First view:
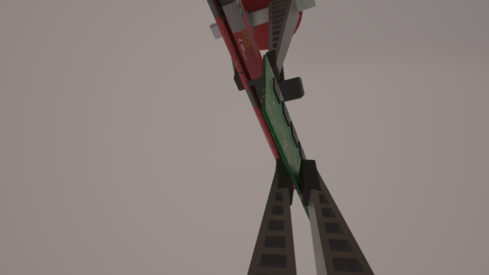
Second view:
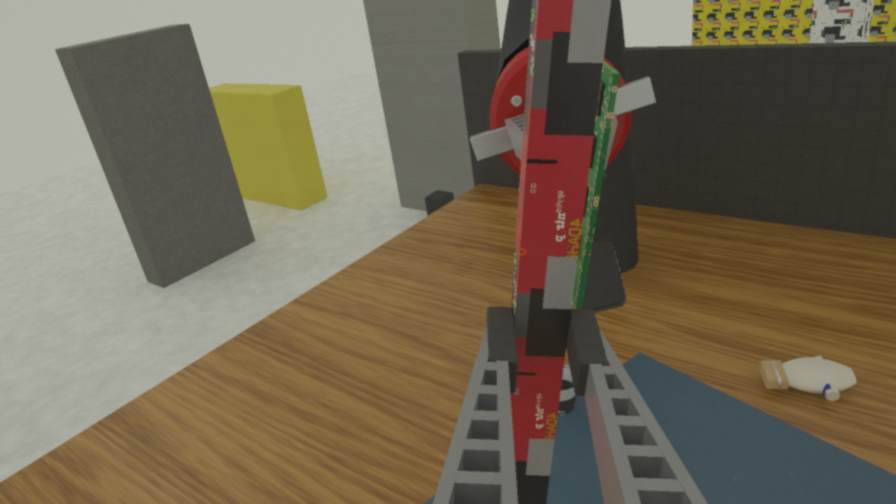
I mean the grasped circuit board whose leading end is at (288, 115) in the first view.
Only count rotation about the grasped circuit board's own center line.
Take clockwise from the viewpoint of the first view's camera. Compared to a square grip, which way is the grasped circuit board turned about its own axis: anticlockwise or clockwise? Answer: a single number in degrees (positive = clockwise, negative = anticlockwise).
-24
